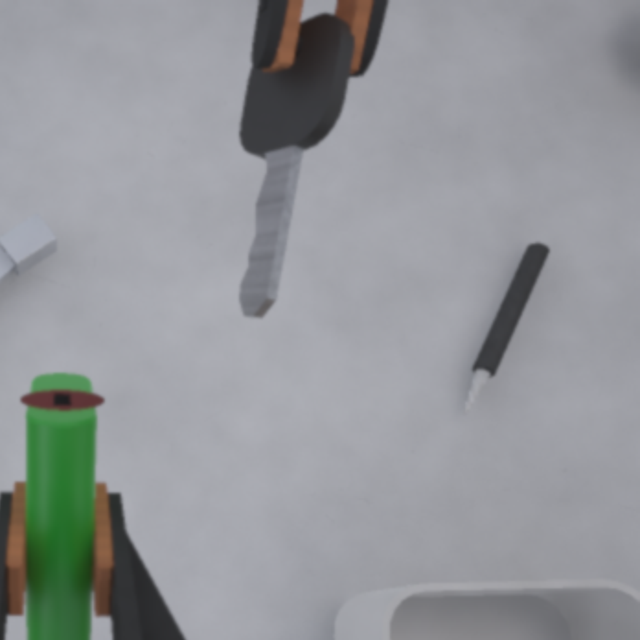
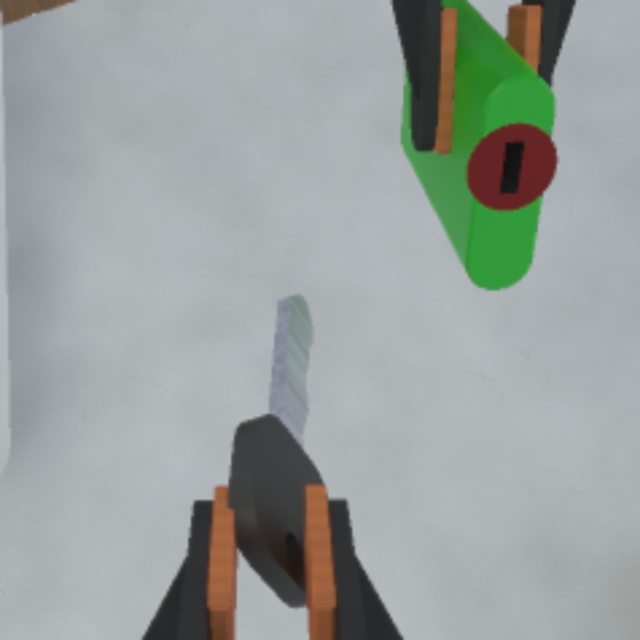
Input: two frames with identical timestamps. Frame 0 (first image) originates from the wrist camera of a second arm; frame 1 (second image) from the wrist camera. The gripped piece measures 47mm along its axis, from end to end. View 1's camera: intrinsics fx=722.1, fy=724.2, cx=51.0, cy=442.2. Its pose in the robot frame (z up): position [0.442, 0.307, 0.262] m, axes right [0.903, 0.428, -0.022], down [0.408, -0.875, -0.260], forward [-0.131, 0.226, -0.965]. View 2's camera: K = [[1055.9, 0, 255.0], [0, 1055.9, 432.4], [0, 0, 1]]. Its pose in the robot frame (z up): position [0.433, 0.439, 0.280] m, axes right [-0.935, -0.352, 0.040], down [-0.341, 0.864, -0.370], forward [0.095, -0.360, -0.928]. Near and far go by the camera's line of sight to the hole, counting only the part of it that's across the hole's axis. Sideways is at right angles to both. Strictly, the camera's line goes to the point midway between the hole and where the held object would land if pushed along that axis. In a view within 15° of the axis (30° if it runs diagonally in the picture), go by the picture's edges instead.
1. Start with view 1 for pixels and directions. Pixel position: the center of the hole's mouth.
(62, 399)
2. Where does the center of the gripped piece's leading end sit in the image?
(252, 317)
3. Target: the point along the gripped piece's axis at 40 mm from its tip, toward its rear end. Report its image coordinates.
(296, 72)
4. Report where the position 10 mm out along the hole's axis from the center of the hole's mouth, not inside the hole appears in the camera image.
(63, 335)
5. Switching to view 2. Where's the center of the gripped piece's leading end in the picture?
(297, 301)
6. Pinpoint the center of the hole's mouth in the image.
(511, 168)
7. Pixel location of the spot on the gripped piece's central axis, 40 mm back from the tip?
(282, 529)
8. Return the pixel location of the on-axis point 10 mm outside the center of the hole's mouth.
(531, 195)
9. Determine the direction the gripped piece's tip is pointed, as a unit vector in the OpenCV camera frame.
[0.07, -0.75, 0.66]
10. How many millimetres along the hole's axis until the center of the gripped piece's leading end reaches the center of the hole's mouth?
11.0 mm
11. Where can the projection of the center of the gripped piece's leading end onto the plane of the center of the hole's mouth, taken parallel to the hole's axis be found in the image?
(289, 266)
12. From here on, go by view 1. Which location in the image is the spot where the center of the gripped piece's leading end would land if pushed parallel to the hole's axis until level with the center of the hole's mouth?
(247, 381)
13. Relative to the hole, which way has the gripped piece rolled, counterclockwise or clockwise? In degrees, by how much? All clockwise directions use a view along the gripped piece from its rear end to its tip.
counterclockwise, 28°
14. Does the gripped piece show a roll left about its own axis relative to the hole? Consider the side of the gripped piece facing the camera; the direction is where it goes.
no
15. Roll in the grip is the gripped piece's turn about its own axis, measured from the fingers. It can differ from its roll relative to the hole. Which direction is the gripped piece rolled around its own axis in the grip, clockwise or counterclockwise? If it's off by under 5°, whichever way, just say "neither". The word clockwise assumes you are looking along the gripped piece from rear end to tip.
counterclockwise
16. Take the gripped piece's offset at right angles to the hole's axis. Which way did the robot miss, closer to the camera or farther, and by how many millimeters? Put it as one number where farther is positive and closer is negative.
+18.3 mm
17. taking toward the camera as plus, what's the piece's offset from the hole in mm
-18.3 mm
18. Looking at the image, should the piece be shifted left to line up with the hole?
Yes
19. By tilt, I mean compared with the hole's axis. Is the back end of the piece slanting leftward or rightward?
It slants rightward.
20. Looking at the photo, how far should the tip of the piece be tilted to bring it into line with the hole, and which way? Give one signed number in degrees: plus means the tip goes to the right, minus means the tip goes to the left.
6°
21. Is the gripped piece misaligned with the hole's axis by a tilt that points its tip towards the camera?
yes
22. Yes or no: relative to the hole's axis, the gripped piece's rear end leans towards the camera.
no
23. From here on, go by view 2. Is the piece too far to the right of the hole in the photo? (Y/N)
N
